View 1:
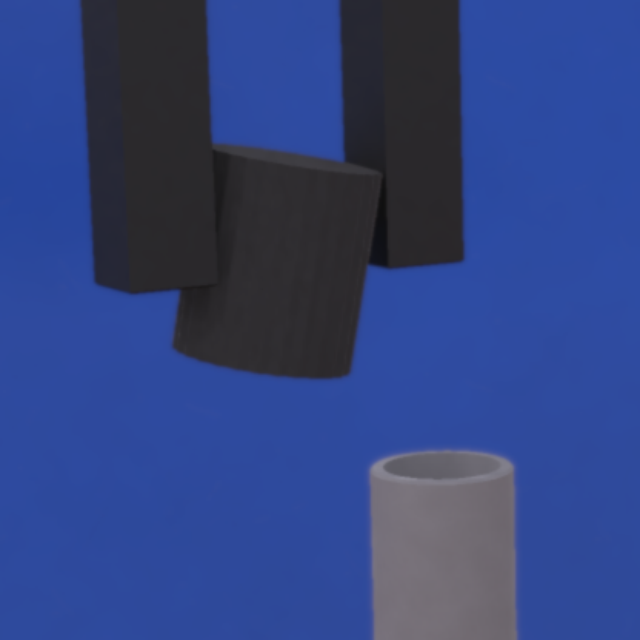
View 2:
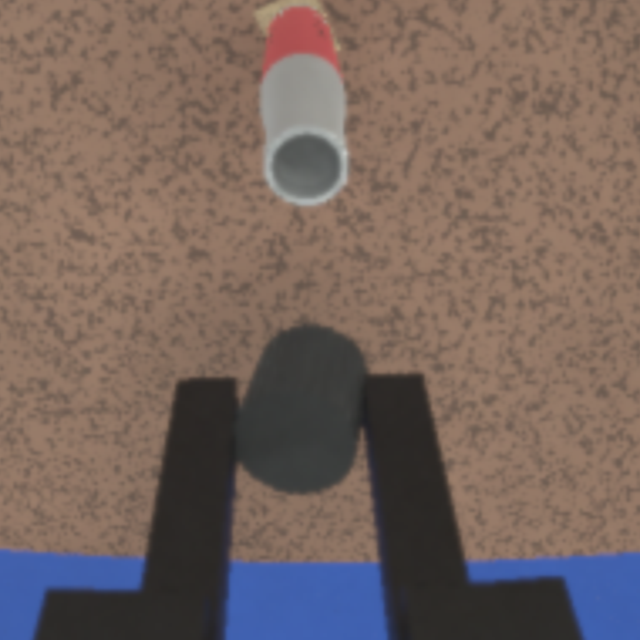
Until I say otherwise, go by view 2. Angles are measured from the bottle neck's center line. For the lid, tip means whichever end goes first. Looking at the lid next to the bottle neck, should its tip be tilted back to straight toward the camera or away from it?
Its tip should be tilted back toward the camera.

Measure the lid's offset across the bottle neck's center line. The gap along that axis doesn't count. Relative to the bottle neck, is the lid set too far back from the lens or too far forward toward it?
Too far back from the lens, 39.4 mm.

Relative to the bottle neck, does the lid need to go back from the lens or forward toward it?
Forward toward the lens, 39.4 mm.

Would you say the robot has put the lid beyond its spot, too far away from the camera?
Yes

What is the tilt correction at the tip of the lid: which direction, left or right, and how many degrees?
Left, 9°
